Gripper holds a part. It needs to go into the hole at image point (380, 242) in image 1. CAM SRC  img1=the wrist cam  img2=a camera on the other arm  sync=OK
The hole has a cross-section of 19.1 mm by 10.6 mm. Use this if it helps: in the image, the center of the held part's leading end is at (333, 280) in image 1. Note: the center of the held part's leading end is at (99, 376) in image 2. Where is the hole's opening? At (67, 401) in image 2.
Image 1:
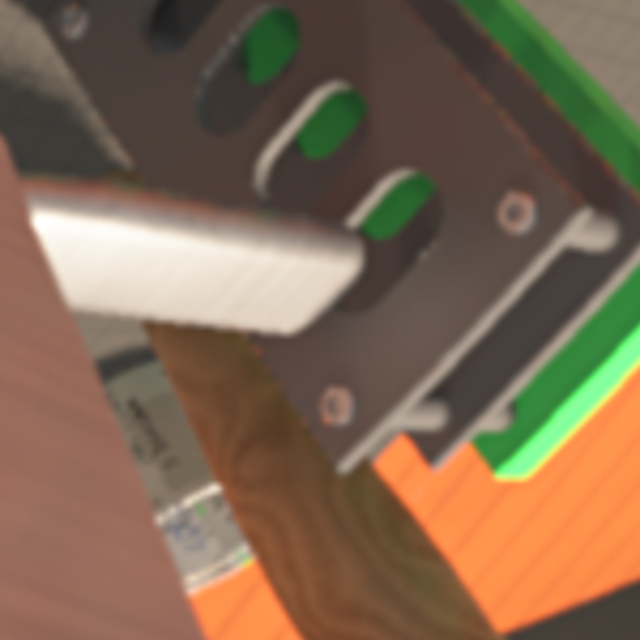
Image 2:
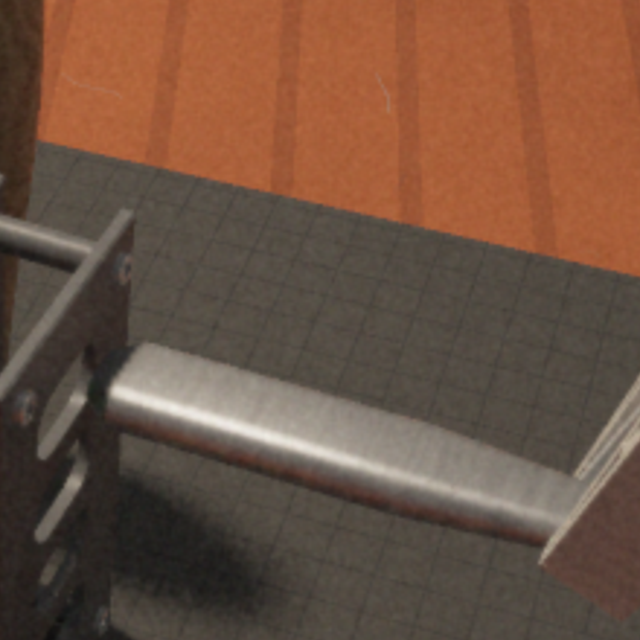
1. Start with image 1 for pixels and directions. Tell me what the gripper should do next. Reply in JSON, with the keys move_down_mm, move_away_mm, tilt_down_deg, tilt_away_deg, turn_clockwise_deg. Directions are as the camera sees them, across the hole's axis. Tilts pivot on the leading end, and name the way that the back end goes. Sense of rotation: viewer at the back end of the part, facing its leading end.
{"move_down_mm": -5.2, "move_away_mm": -4.3, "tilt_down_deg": -1, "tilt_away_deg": 0, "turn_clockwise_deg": -2}
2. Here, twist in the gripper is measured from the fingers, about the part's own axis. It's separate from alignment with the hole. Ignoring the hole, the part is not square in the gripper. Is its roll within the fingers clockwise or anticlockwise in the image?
Anticlockwise
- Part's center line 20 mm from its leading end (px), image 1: (222, 265)
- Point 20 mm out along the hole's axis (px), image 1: (272, 223)
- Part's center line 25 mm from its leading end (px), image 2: (276, 429)
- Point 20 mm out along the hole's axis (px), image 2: (209, 446)
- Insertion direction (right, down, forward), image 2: [-0.91, -0.30, 0.30]
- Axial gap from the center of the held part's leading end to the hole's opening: 1.7 mm
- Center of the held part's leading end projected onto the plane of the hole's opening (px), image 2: (87, 372)
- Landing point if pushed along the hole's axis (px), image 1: (342, 281)
